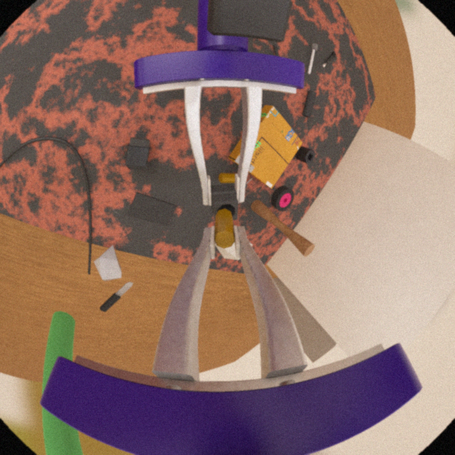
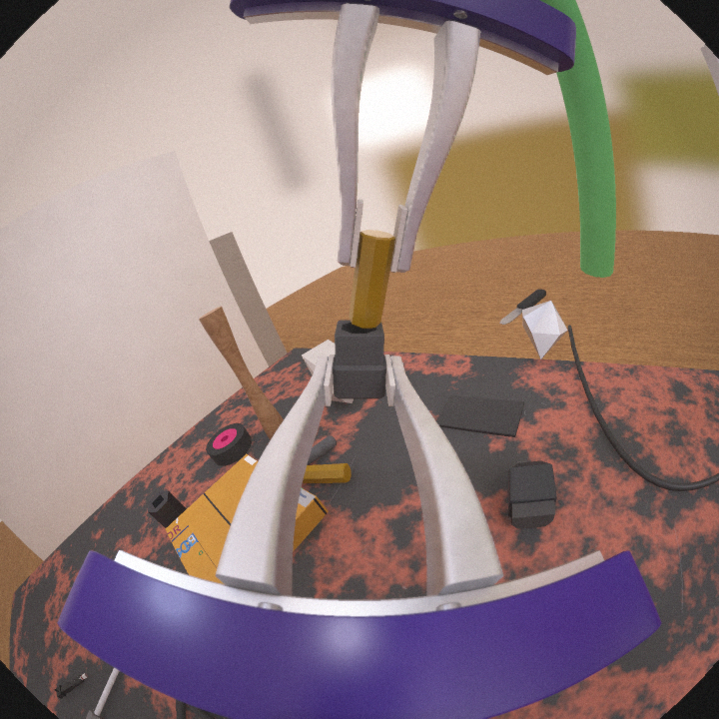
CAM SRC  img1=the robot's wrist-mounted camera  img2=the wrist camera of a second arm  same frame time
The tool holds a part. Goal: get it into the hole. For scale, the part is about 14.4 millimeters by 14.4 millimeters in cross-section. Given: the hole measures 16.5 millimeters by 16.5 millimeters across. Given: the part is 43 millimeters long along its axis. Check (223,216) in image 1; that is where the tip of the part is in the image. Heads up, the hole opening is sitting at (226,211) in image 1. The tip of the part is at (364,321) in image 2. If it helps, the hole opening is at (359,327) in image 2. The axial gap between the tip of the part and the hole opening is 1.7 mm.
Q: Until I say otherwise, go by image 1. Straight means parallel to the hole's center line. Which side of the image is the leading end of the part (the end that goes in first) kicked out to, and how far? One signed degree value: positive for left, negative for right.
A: -4°

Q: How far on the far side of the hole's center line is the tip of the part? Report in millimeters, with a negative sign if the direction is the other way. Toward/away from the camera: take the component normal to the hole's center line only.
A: +2.9

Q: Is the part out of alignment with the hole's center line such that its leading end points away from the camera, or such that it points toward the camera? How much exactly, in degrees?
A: away, 13 deg

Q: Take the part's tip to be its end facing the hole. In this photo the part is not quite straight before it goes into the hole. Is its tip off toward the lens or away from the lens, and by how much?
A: Away from the lens, 13°

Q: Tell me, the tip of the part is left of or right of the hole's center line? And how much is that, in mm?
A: left, 3.1 mm

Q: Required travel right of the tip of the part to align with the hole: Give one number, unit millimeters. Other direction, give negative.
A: +3.1
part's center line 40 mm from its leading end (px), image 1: (224,238)
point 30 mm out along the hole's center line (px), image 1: (231,232)
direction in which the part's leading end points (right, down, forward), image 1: [-0.03, -0.46, 0.89]
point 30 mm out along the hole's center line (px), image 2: (359,263)
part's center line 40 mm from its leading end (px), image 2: (376,240)
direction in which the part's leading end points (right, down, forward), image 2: [-0.12, 0.79, 0.61]
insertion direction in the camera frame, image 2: [0.00, 0.90, 0.43]
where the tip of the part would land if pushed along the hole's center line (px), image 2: (364,324)
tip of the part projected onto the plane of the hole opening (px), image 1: (223,215)

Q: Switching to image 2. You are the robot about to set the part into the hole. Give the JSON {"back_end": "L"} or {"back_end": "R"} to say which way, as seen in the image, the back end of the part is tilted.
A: {"back_end": "R"}

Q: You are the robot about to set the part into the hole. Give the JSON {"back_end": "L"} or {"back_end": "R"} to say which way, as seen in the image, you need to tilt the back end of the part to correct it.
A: {"back_end": "L"}
